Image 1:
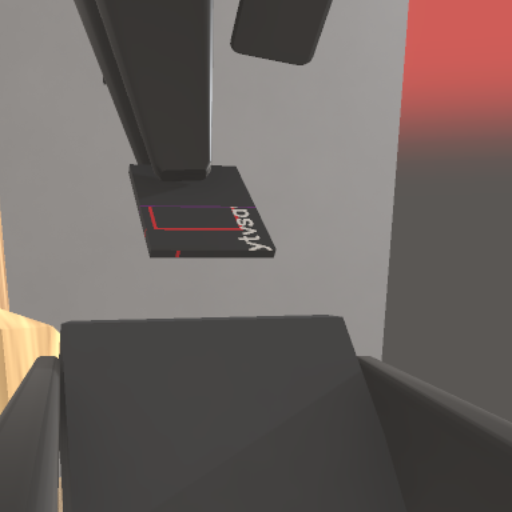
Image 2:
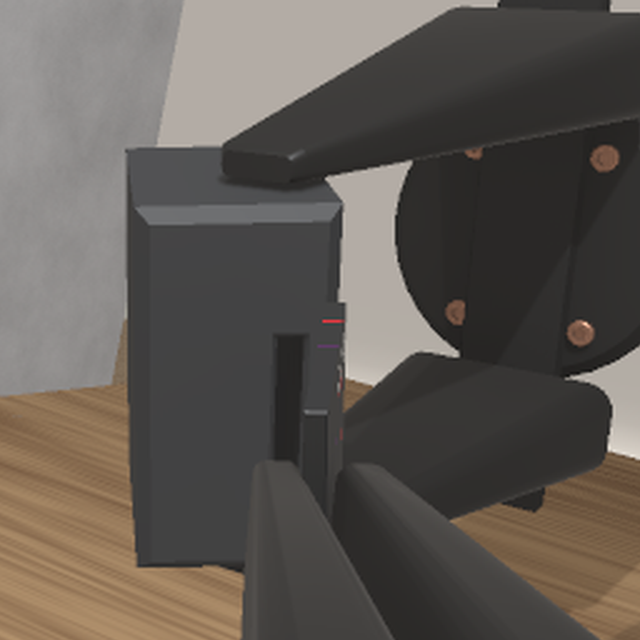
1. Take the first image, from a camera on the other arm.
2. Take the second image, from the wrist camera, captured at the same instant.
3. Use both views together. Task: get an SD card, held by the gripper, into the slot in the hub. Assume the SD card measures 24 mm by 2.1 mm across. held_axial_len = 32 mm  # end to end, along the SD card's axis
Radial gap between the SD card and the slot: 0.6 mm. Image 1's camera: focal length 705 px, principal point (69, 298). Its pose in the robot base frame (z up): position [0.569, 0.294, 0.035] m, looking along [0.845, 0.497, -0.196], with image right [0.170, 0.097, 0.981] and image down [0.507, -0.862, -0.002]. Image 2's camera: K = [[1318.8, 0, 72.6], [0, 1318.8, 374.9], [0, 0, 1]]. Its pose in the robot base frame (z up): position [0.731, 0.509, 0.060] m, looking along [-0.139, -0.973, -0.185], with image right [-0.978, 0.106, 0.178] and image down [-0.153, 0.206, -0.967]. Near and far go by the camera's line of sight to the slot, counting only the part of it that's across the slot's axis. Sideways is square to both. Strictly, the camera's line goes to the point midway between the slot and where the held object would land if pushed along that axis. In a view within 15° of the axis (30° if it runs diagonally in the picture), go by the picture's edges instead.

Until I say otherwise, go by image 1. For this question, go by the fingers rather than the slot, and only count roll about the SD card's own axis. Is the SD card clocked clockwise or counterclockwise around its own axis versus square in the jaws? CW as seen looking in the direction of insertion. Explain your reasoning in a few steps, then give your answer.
Across its leading end, its midline runs from (150, 253) to (275, 254)
Square in the fingers, that would run from (150, 258) to (276, 250)
So it's rolled about 5° counterclockwise
Answer: Counterclockwise
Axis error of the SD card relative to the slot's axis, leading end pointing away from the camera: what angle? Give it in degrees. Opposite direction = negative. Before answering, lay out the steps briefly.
Leading end at (213, 254)
20 mm back along its center line: (192, 197)
If it were straight, that would be at (195, 179)
The difference has a component of 14.7 px farther from the camera
At about 3.34 px/mm, that's 14.7 / 3.34 = 4.4 mm
Its back end leans asin(4.4 / 20) = 13° that way, so its leading end points closer to the camera
Answer: -13
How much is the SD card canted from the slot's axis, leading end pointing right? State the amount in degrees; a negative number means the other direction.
4
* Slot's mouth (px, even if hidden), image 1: (170, 331)
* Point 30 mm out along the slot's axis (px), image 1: (148, 208)
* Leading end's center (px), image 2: (334, 404)
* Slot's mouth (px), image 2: (287, 433)
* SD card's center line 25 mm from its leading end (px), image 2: (318, 502)
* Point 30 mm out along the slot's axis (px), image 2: (329, 547)
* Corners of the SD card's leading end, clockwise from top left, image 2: (326, 301), (346, 302), (341, 502), (322, 501)
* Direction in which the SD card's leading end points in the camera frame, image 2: [0.24, -0.35, 0.91]
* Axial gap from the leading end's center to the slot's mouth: 15.5 mm
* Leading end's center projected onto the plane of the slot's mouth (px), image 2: (312, 357)
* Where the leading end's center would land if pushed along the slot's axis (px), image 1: (229, 321)
